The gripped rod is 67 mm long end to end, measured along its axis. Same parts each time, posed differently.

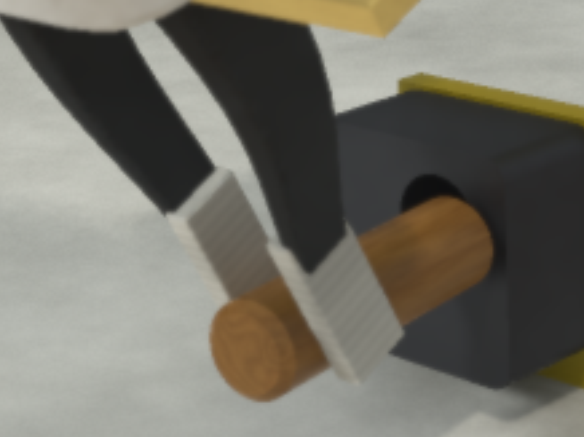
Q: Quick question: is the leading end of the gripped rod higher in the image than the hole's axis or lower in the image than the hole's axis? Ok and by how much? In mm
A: 4 mm lower
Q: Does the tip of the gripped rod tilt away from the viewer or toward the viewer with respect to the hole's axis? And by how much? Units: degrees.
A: 9.6° away
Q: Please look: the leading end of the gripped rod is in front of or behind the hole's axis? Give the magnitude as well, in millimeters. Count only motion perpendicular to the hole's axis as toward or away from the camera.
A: 6 mm in front
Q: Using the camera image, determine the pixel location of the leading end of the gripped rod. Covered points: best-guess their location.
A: (456, 240)
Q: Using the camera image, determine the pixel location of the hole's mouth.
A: (437, 223)

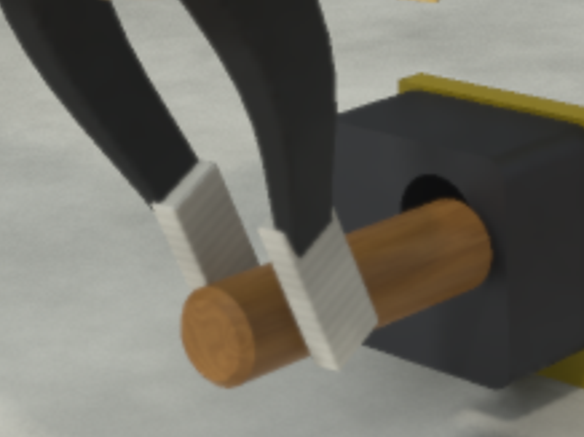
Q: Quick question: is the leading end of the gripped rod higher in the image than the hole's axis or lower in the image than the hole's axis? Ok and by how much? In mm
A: 5 mm lower
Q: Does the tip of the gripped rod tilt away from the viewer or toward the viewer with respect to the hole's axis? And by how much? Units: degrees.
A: 3.0° away
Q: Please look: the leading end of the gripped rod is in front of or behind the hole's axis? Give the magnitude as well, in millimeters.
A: 4 mm in front
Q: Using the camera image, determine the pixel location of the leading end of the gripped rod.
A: (460, 242)
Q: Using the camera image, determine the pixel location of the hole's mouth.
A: (437, 223)

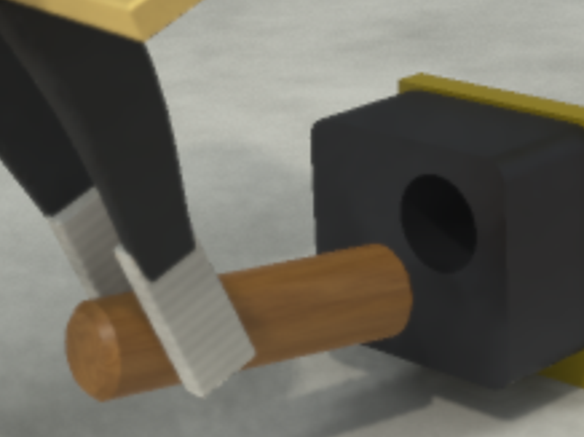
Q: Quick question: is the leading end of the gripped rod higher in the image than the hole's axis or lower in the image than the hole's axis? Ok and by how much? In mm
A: 8 mm lower
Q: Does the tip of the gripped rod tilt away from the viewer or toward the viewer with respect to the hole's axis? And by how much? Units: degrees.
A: 5.6° toward
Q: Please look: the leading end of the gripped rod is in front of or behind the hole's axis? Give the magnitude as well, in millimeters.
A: 7 mm behind
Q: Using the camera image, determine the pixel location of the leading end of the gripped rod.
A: (389, 288)
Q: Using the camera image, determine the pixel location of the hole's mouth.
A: (437, 223)

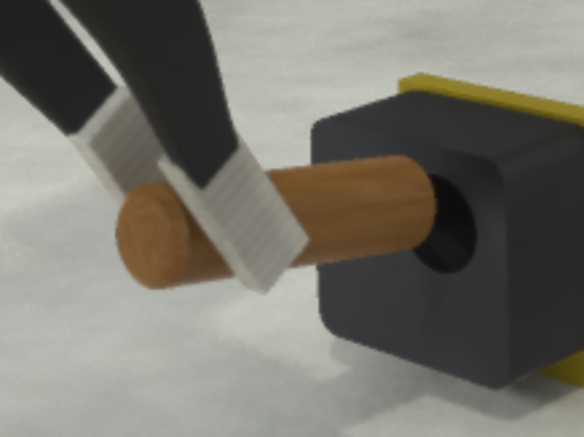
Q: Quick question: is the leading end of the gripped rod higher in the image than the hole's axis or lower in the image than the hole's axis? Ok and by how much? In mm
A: 6 mm higher
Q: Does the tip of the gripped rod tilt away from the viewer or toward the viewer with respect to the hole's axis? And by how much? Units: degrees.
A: 6.7° away
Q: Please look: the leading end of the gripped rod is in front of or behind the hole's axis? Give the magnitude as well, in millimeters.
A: 3 mm in front
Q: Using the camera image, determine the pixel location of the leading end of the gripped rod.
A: (404, 201)
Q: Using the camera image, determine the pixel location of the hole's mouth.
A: (437, 223)

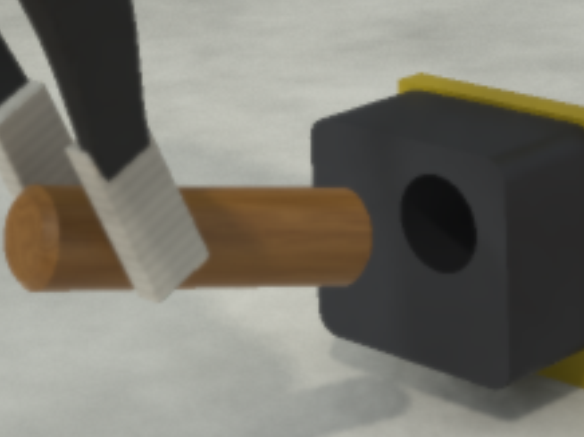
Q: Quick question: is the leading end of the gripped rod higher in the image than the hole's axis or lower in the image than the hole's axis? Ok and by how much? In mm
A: 4 mm higher
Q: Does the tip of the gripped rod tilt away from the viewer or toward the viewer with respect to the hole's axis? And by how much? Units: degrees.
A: 3.3° toward
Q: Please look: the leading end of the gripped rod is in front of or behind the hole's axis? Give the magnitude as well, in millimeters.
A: 5 mm in front
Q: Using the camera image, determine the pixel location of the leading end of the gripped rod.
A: (349, 236)
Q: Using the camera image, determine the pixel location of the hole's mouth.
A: (437, 223)

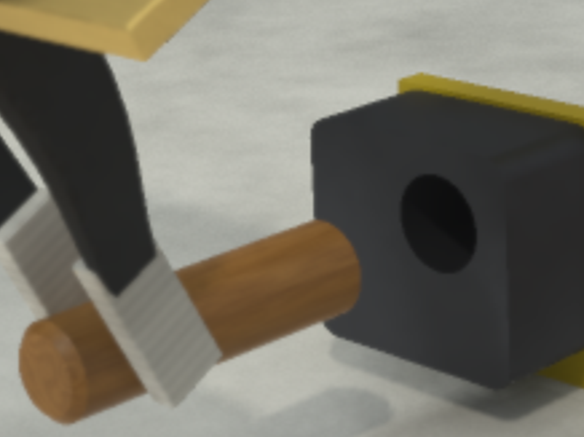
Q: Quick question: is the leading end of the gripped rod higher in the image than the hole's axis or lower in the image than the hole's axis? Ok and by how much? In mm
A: 0 mm
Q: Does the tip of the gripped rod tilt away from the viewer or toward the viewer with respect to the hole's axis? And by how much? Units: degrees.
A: 0.0°
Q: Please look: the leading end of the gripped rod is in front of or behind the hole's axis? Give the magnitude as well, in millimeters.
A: 0 mm
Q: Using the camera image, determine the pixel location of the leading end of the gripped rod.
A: (332, 264)
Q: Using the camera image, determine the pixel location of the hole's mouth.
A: (437, 223)
